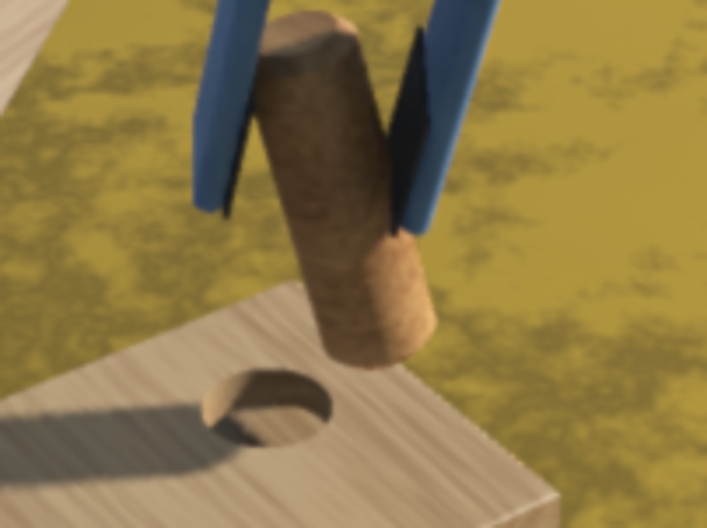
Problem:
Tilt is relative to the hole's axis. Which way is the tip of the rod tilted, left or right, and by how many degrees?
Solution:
Right, 13.3 degrees
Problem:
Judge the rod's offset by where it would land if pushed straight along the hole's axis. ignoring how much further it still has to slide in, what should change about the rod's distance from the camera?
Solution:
make it farther
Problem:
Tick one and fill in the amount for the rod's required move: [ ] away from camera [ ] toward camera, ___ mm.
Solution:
Away from camera, 3.3 mm
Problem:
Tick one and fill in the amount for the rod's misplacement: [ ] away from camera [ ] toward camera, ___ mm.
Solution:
Toward camera, 3.3 mm
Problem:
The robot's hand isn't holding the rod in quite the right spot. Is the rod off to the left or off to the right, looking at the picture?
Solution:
It's off to the right.
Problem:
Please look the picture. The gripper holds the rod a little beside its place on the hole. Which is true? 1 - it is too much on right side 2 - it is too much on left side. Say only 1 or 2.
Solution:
1
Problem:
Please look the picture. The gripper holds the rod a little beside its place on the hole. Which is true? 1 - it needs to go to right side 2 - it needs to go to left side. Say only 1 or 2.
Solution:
2
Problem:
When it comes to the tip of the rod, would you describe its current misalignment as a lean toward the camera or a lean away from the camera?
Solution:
Toward
